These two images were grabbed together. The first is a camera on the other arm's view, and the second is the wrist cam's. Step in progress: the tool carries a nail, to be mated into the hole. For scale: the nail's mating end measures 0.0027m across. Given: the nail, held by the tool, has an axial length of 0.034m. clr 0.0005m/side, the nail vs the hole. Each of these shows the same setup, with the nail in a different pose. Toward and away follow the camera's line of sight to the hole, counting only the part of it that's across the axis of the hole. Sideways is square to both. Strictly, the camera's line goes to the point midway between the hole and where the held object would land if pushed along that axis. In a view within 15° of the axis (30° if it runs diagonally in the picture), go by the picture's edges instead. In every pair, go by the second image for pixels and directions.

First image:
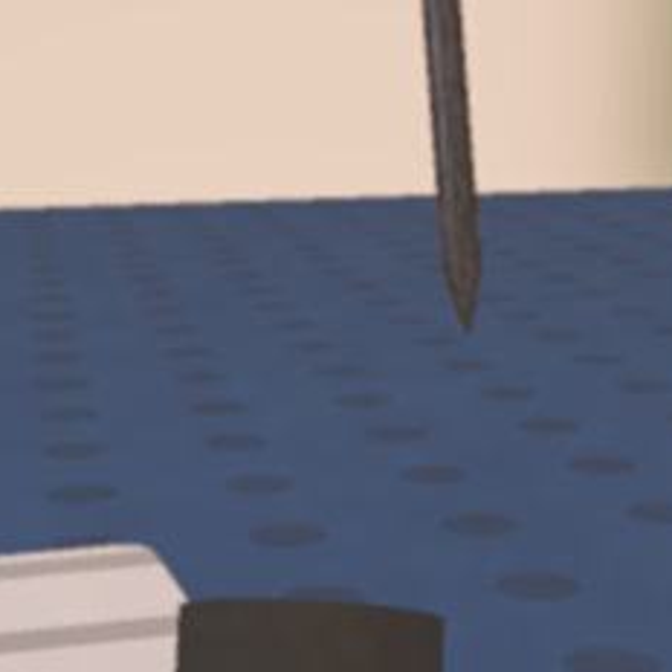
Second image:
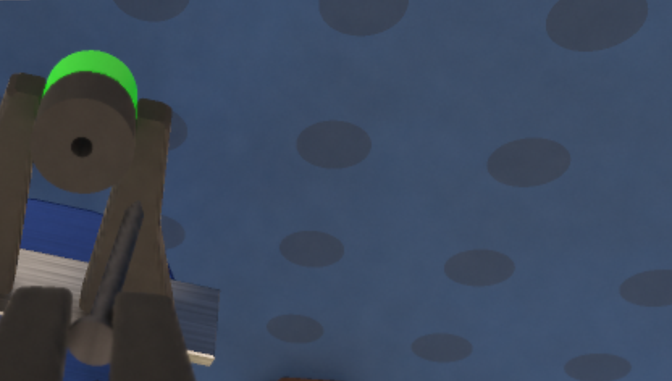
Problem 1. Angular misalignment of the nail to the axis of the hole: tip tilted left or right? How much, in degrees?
7° right
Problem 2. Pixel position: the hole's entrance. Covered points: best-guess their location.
[81, 147]

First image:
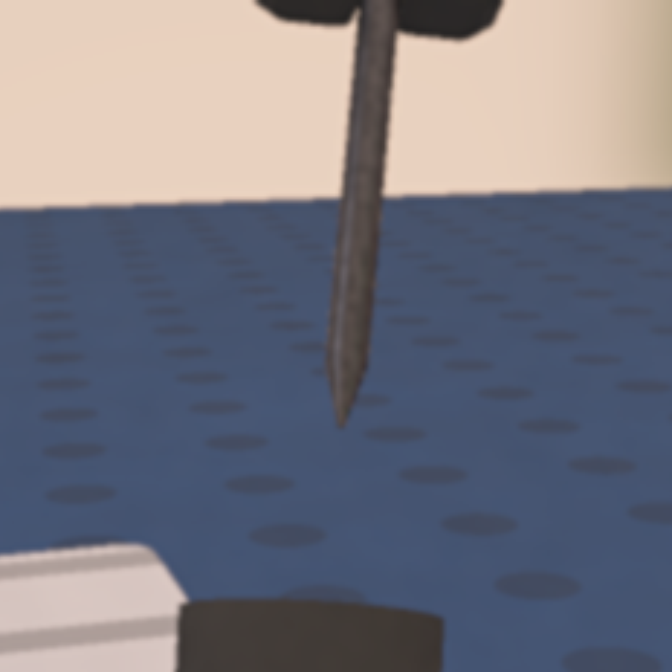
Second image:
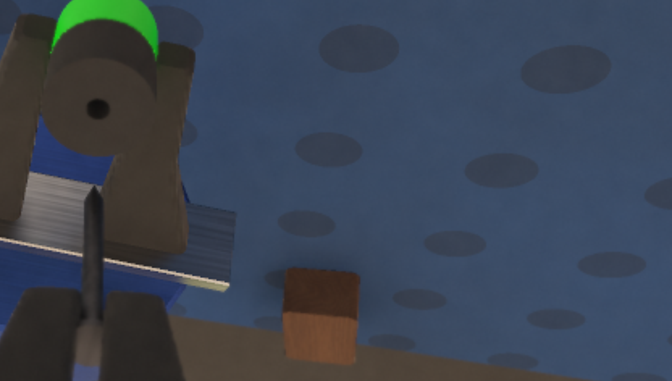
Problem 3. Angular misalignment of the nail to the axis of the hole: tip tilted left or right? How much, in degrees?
3° left
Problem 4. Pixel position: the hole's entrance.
[98, 109]

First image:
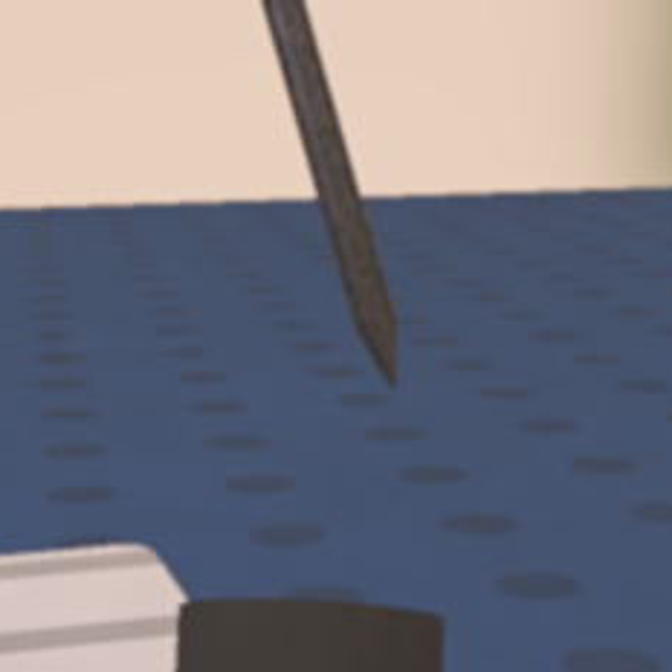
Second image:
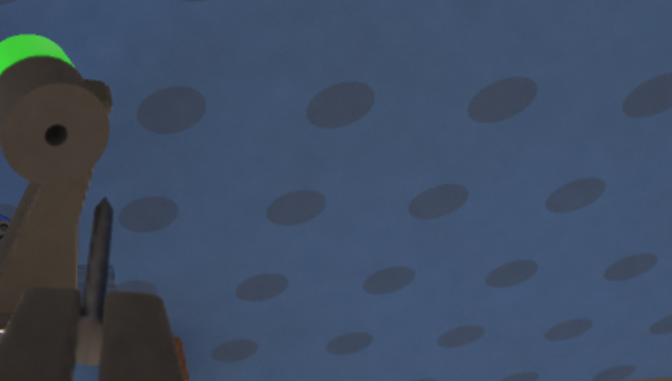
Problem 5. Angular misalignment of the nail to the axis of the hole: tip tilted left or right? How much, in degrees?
17° right
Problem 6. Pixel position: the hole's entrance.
[56, 135]
